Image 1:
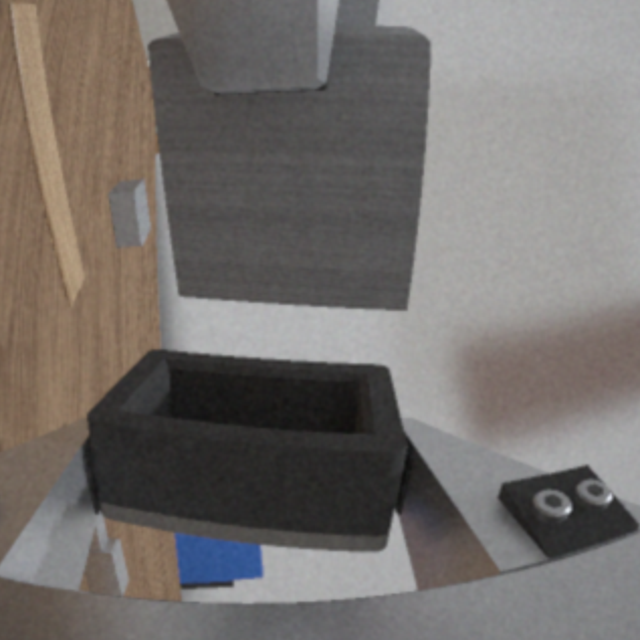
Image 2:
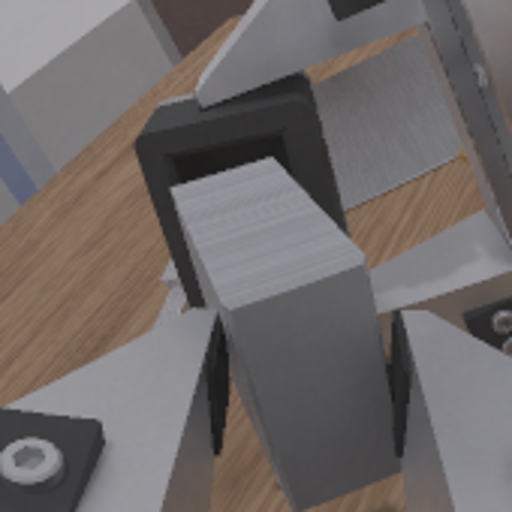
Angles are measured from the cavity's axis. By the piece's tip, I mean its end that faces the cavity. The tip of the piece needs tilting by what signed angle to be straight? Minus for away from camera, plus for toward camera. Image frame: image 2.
+7°
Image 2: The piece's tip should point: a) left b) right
b
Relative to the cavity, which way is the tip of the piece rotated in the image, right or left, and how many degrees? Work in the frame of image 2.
Left, 18 degrees
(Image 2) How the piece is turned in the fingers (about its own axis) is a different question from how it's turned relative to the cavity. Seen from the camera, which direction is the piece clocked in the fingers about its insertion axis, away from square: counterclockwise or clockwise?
counterclockwise
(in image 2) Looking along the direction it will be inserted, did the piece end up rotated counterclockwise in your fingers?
Yes
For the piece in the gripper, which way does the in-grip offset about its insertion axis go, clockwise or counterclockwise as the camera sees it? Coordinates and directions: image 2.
counterclockwise
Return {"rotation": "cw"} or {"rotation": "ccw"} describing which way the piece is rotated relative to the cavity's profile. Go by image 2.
{"rotation": "cw"}
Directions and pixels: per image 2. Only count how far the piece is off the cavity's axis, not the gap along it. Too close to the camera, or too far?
Too close.
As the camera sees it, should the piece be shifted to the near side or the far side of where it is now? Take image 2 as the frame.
the far side
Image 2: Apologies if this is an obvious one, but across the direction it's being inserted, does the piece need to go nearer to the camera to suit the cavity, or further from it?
further
